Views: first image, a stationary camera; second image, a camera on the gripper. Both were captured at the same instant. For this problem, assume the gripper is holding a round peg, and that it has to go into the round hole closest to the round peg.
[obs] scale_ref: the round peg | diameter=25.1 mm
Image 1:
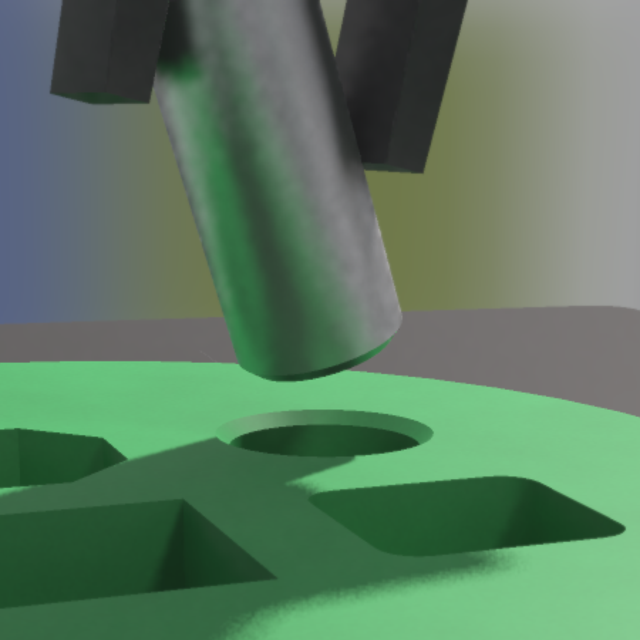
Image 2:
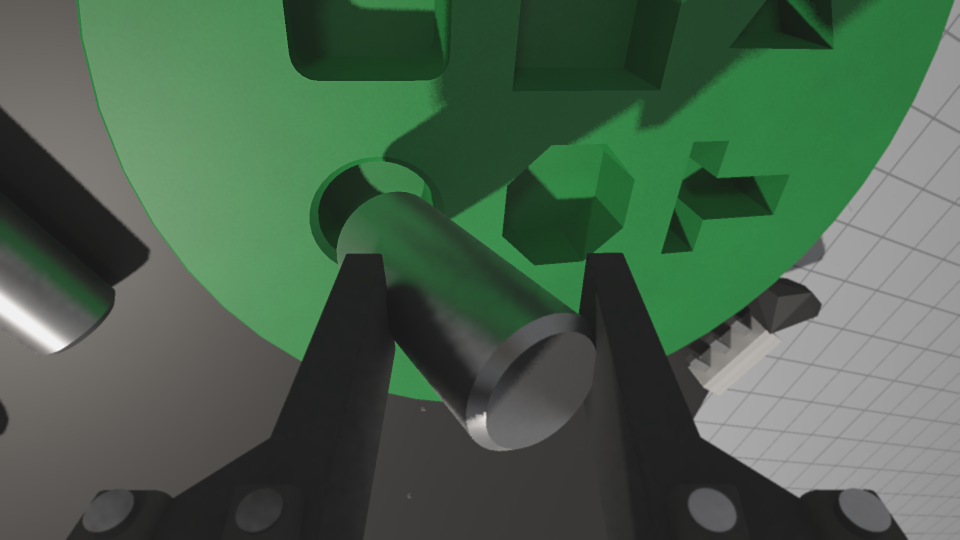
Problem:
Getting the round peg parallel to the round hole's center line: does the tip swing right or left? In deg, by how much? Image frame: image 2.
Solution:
Right, 18.5 deg
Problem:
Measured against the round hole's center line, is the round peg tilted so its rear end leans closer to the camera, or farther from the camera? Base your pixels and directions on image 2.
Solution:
Closer
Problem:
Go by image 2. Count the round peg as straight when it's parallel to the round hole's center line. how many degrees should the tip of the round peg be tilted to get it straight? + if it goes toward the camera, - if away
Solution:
+2.8°
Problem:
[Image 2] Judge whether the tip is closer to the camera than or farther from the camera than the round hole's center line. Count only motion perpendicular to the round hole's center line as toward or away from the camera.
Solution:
Closer
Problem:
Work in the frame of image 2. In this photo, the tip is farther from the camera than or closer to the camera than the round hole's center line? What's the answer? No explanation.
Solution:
Closer
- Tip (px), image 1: (323,350)
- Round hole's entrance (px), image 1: (324,431)
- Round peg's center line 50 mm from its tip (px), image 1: (228,17)
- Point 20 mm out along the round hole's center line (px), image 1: (325,299)
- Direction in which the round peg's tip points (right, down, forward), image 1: [0.24, 0.87, 0.44]
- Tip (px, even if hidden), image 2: (387,241)
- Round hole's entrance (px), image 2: (379,219)
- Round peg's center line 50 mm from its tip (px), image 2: (514,363)
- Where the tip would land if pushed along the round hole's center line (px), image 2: (382,214)
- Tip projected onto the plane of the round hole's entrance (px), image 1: (322,434)
